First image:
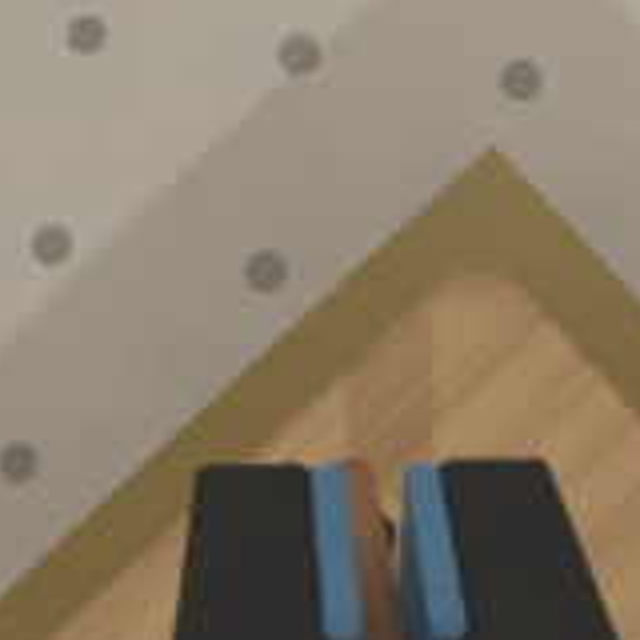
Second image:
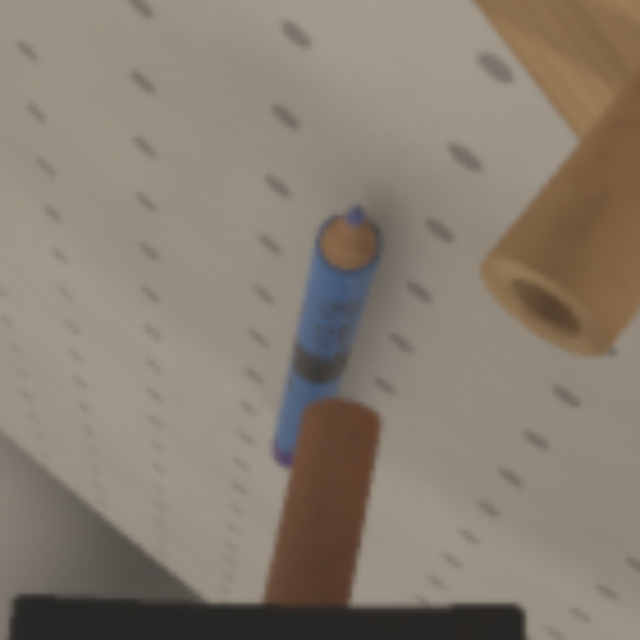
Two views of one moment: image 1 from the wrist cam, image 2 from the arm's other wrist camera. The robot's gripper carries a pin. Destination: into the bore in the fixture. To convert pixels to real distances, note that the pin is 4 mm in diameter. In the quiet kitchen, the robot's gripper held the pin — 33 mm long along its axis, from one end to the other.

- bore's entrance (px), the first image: [370, 536]
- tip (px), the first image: [350, 480]
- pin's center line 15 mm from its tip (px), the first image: [366, 580]
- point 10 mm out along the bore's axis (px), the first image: [356, 537]
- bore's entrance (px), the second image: [543, 308]
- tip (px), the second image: [342, 418]
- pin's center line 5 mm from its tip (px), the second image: [326, 501]
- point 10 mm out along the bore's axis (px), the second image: [423, 452]
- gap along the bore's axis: 11 mm
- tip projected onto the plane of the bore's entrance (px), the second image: [472, 266]
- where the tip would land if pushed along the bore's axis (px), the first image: [366, 483]

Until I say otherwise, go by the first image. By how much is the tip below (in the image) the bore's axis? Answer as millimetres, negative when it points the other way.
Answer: -4

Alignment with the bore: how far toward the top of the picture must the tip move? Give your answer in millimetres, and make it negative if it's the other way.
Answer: -4

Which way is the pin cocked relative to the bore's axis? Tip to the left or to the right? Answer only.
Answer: left

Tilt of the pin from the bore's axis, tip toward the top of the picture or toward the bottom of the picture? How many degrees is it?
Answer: 30° up

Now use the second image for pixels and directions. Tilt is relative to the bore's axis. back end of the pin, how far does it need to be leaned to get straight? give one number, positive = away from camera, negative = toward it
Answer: +19°
